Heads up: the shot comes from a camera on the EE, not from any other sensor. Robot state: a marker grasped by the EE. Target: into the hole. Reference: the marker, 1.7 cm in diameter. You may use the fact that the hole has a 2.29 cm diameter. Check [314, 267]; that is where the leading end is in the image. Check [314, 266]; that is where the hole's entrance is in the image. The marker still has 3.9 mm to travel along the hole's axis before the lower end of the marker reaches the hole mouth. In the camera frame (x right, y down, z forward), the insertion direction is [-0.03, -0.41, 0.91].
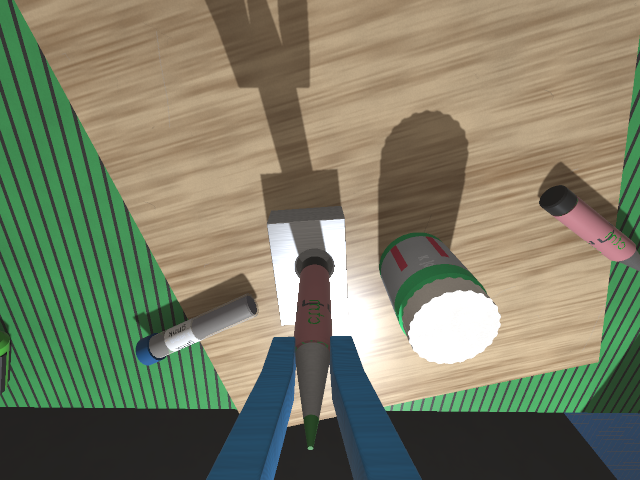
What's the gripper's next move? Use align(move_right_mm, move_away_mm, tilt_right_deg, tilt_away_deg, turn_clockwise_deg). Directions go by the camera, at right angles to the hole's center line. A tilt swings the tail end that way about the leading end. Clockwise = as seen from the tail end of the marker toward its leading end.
align(-0.2, 1.4, 1, -2, 0)

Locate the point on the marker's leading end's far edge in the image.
[315, 278]

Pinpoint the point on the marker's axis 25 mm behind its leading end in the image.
[314, 291]

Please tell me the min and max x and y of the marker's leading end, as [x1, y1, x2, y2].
[302, 257, 327, 278]

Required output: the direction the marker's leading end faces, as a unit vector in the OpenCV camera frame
[0.00, -0.43, 0.90]

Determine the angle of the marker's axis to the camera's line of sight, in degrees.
30.7

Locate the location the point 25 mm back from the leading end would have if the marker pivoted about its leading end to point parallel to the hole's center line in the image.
[315, 290]

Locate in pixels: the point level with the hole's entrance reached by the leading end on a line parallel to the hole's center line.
[314, 264]

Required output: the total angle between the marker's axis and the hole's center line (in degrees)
2.2
